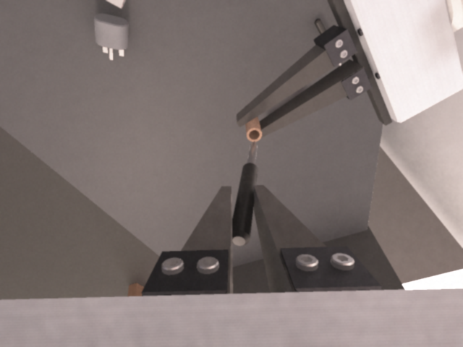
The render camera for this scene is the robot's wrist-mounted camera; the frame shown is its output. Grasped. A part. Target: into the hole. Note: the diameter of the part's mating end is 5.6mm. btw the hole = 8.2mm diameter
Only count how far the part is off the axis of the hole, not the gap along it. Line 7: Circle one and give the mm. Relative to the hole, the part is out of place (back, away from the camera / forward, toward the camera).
Back, away from the camera, 5 mm

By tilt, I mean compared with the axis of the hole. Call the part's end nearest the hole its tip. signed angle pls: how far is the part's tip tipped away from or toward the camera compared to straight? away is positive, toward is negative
+2°

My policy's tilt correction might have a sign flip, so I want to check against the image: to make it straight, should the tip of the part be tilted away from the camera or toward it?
The tip should be tilted toward the camera.

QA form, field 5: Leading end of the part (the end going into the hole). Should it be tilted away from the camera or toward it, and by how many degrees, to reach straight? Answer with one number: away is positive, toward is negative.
-2°

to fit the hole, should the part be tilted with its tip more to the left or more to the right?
left

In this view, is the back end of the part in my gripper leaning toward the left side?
Yes
